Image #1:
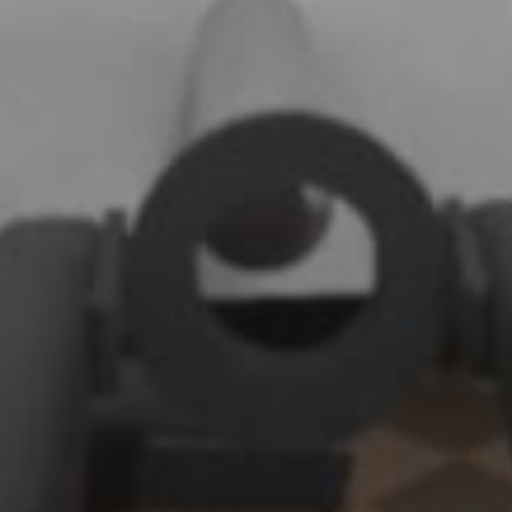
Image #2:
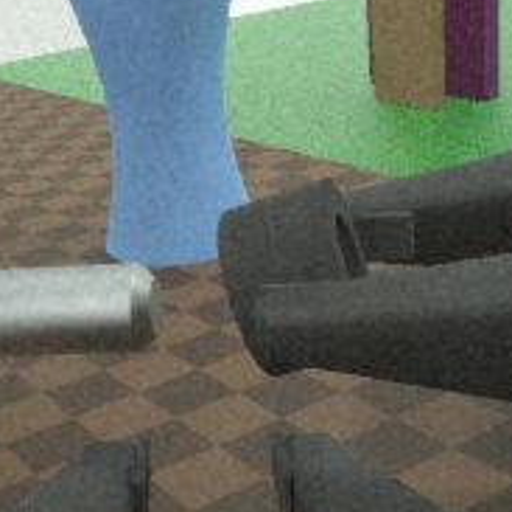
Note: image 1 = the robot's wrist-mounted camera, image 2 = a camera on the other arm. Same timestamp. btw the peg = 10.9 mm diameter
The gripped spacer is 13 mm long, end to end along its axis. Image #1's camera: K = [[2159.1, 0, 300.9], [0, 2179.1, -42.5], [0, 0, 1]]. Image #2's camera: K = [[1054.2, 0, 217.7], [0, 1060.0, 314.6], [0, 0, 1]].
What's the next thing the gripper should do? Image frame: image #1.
Swing the gripped spacer's rear end 15.3° away from the viewer, pivoting on its leading end. Shift the gripped spacer 1.5 mm to the left. Then push it straight on.
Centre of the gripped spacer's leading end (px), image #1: (286, 262)
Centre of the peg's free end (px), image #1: (262, 213)
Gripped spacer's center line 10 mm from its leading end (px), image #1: (287, 277)
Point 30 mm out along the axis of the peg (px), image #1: (270, 381)
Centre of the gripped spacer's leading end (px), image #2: (250, 294)
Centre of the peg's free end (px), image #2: (156, 306)
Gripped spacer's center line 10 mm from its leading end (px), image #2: (327, 270)
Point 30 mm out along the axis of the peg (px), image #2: (403, 296)
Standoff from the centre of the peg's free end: 11.6 mm
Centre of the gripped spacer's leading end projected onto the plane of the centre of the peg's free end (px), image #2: (158, 298)
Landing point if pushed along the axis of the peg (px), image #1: (281, 205)
